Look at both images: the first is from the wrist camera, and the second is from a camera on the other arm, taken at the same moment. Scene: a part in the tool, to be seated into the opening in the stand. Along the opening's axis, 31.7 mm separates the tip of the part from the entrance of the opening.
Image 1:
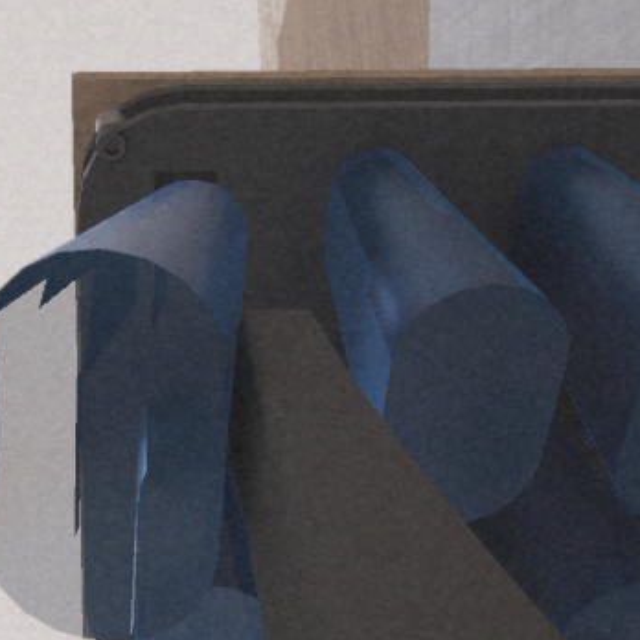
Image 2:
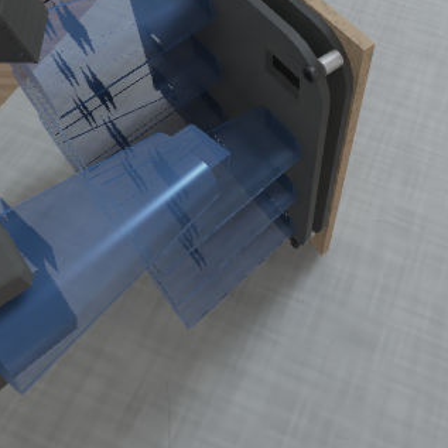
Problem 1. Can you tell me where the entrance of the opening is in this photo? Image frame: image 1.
x=185, y=218
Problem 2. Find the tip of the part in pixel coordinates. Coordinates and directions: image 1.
x=198, y=254
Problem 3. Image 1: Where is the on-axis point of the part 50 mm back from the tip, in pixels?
x=133, y=386
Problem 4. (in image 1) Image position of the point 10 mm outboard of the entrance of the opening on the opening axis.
x=189, y=244
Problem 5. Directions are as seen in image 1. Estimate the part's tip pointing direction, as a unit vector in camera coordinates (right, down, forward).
[0.21, -0.37, 0.90]
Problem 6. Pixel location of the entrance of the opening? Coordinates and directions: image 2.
x=281, y=74
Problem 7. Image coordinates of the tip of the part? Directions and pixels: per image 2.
x=210, y=147
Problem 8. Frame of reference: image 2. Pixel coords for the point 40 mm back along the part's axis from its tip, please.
x=82, y=241
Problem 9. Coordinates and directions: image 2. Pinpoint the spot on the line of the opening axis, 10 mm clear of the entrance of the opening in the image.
x=254, y=90
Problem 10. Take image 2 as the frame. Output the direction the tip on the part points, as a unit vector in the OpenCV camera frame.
[0.59, -0.50, 0.63]
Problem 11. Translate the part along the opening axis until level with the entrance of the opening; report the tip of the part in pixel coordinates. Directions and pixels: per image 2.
x=301, y=91
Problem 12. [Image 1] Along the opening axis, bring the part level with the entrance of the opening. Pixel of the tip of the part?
x=183, y=166
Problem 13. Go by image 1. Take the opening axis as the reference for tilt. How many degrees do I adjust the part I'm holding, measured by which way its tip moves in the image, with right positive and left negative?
-9°
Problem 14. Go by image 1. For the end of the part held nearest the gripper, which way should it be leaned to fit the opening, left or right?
right
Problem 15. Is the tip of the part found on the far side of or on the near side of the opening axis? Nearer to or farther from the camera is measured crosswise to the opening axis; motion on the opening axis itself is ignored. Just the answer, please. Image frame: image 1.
near side
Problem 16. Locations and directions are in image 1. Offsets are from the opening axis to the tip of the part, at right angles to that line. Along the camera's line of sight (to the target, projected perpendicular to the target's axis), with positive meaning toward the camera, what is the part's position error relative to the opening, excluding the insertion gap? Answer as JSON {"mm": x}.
{"mm": 9}
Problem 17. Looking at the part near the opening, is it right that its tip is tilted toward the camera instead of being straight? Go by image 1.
No
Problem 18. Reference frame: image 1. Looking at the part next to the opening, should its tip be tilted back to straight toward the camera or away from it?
Its tip should be tilted back toward the camera.
